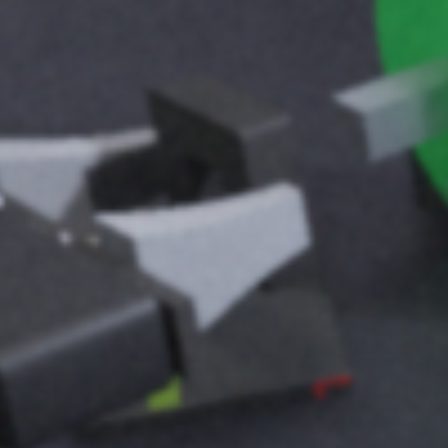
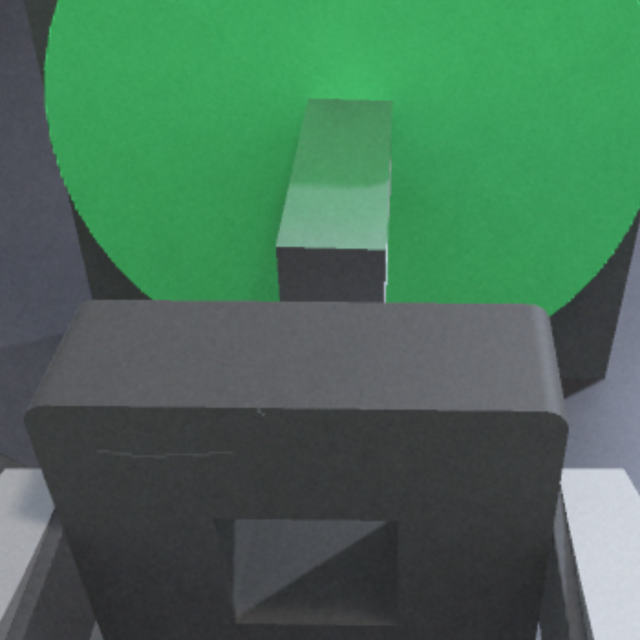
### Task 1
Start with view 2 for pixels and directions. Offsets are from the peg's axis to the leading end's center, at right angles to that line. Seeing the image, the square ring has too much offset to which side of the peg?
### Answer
The right
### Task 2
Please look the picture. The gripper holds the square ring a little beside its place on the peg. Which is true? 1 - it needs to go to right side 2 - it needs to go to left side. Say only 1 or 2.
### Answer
2
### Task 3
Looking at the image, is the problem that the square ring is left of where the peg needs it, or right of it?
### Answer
It's right of it.
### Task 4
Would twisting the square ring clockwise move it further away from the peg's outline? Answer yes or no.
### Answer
No
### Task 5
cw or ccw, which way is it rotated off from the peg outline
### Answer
ccw
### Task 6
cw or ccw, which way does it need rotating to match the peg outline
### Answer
cw
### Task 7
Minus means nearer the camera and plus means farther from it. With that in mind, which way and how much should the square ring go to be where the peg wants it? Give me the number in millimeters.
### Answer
-1 mm
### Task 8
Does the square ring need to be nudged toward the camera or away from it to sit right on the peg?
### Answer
Toward it
